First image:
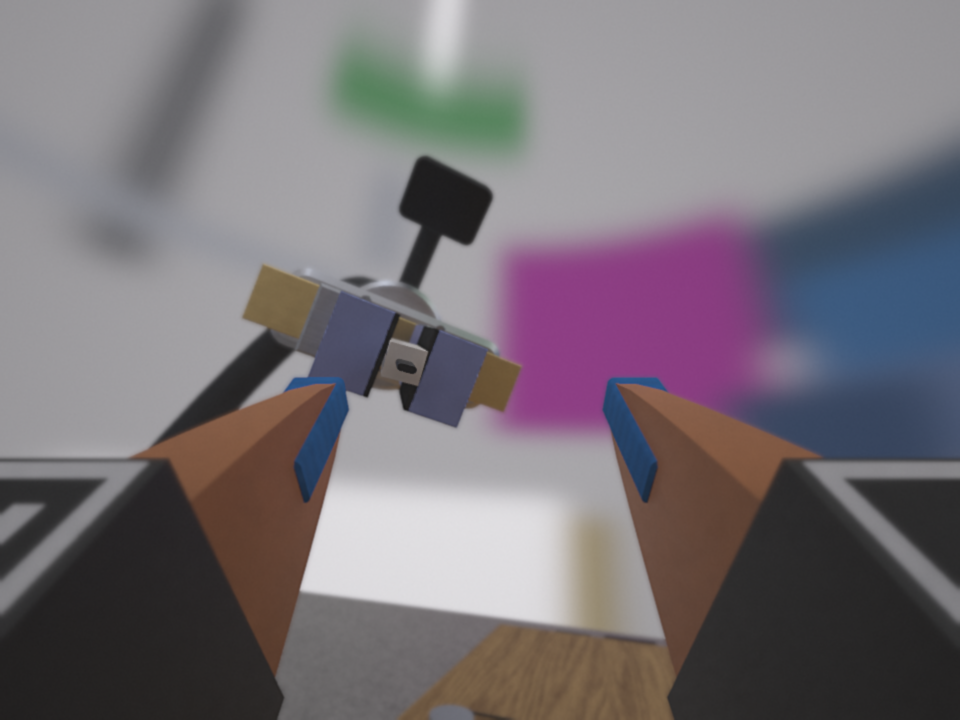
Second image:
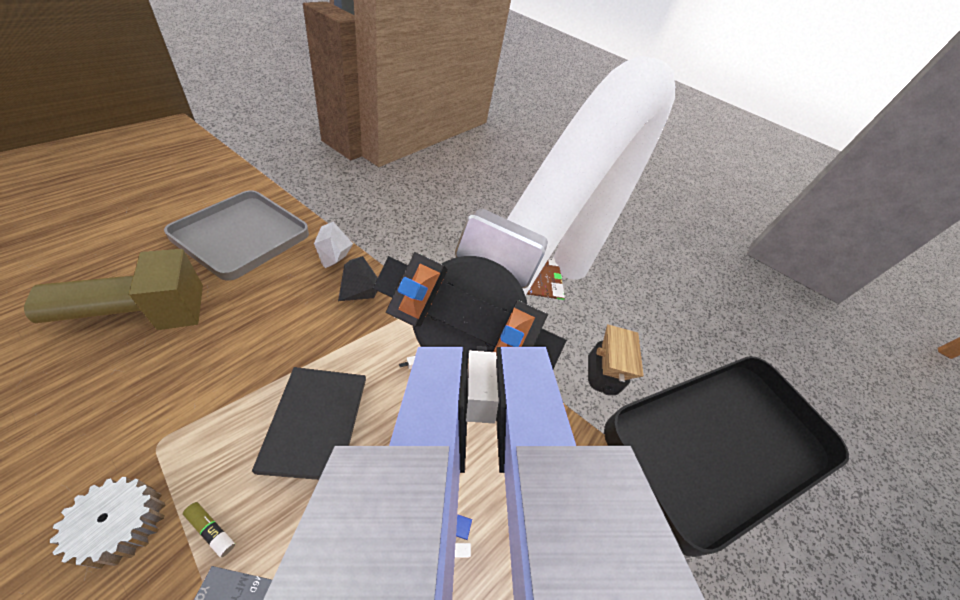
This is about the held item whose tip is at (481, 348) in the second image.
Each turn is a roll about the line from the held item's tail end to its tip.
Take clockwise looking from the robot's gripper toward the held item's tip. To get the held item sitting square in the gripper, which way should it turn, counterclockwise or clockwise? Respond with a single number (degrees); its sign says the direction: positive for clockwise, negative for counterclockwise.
-5
